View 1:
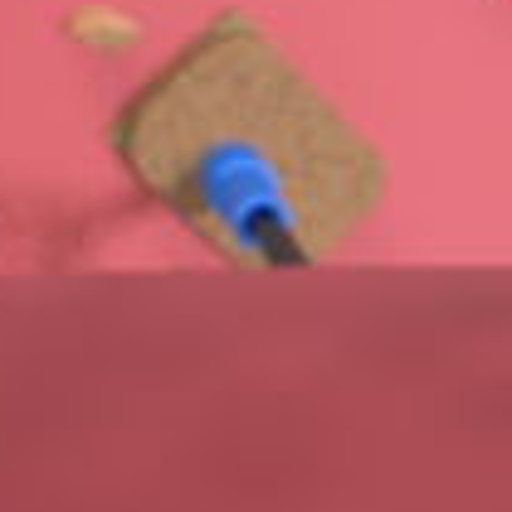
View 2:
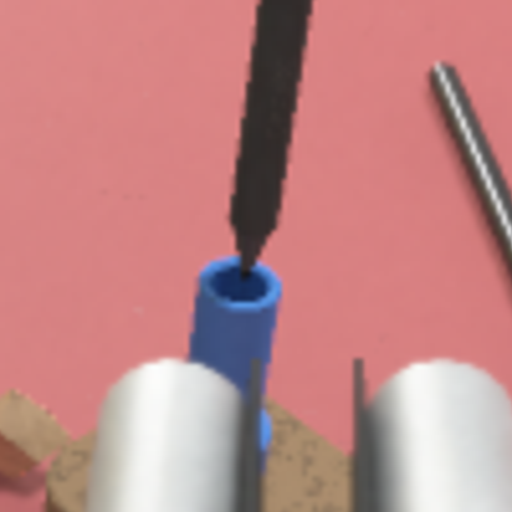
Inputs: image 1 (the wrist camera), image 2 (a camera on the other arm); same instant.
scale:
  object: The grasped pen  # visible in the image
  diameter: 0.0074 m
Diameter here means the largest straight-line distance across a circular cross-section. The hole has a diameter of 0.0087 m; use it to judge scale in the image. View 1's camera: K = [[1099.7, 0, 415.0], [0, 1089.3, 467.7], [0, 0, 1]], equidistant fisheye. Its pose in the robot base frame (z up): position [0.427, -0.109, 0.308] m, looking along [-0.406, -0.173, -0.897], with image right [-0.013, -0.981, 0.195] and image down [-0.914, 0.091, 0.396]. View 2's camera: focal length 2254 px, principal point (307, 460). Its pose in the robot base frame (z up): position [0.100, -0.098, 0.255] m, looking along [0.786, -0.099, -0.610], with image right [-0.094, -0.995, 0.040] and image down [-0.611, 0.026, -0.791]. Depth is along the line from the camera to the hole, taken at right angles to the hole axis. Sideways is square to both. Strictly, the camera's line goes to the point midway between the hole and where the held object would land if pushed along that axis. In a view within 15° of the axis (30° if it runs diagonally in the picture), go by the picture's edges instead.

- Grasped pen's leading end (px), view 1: (265, 223)
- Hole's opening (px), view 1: (262, 223)
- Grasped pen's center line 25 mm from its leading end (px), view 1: (285, 256)
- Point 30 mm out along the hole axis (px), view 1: (286, 264)
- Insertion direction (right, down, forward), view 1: [-0.28, -0.47, 0.84]
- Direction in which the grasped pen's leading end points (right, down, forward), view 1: [-0.28, -0.47, 0.84]
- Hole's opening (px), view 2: (240, 281)
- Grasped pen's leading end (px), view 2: (244, 280)
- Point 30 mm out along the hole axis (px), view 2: (264, 114)
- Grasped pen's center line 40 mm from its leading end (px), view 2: (277, 53)
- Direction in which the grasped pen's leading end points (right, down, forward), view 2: [-0.13, 0.73, 0.67]
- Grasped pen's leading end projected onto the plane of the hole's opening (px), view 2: (244, 281)
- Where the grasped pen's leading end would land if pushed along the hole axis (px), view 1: (265, 222)
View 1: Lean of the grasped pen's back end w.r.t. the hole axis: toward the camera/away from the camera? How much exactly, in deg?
0°
